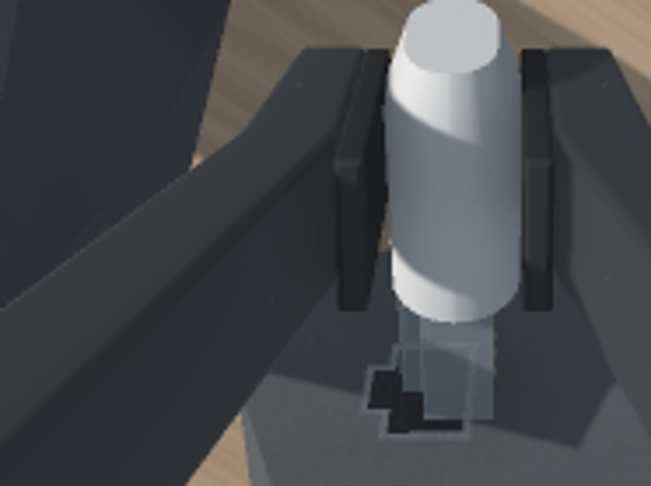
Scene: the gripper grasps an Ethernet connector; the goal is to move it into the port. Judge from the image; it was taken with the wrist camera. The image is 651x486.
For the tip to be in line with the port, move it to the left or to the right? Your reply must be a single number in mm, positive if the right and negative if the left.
-3
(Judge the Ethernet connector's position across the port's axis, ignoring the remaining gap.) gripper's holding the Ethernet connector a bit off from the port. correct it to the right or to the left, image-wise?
to the left
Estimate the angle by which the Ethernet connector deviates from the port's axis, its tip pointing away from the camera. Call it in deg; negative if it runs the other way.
9
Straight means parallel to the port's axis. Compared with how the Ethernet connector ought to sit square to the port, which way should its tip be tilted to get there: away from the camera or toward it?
Toward it
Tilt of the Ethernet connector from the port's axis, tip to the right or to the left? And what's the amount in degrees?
left, 1 degree
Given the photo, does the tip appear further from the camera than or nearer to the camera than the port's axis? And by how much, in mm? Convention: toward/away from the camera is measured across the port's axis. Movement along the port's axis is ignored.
further, 1 mm
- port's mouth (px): (429, 389)
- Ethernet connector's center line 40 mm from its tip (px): (452, 42)
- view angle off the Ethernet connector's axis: 42 degrees
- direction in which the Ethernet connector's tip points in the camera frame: [0.00, 0.84, 0.53]
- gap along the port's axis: 1 mm
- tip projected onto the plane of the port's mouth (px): (460, 382)
